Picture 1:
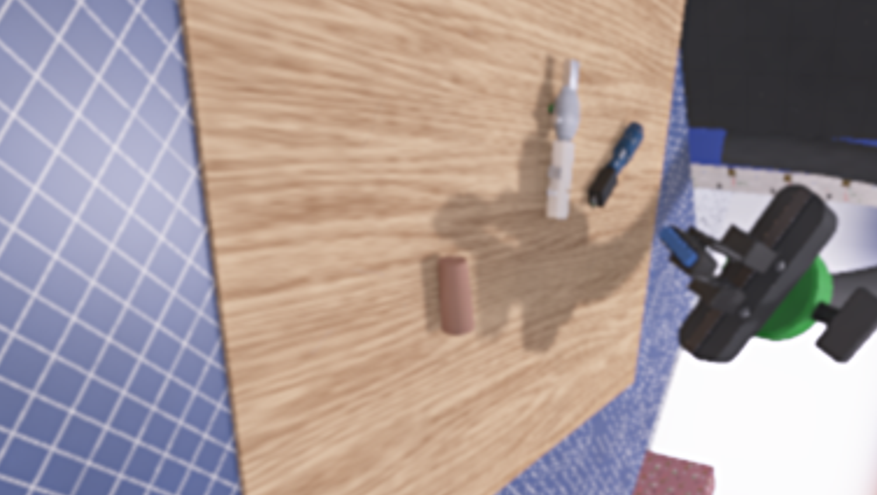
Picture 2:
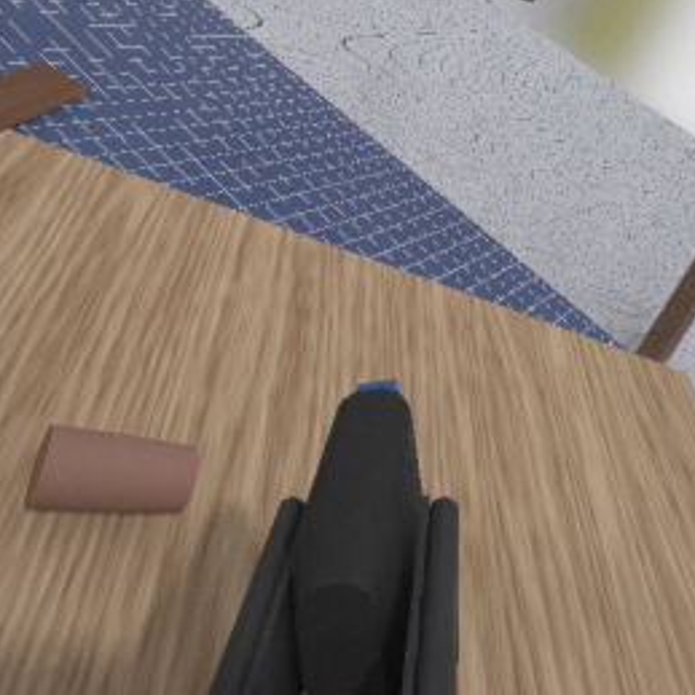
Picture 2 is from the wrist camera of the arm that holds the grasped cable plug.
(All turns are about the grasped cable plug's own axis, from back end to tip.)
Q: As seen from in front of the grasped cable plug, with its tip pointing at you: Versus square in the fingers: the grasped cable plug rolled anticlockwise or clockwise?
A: Clockwise
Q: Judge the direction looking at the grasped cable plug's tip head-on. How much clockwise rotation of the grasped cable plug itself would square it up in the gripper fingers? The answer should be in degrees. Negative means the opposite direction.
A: -8
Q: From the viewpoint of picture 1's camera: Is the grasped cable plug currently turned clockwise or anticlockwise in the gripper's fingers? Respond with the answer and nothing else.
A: Clockwise
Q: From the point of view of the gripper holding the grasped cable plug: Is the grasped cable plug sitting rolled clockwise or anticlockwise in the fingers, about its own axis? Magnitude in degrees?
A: Anticlockwise, 8°
